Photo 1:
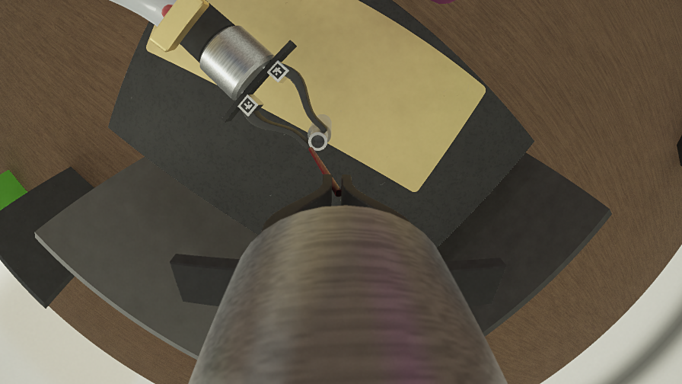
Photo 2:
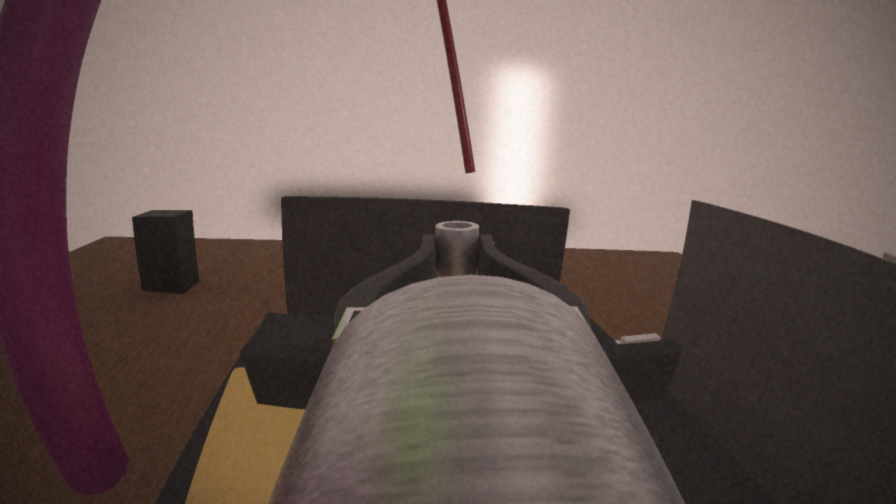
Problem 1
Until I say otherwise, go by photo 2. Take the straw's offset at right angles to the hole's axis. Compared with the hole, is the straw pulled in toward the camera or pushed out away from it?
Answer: Pulled in
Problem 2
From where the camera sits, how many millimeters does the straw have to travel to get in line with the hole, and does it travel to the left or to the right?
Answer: 6 mm, to the left
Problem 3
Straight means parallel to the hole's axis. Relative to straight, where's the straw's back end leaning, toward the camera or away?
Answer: It's leaning away from the camera.
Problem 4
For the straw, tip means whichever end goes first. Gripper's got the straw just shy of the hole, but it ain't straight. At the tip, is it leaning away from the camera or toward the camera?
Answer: Toward
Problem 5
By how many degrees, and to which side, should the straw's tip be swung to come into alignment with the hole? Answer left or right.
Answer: 9.0 degrees, left
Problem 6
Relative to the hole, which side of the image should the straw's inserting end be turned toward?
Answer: Left
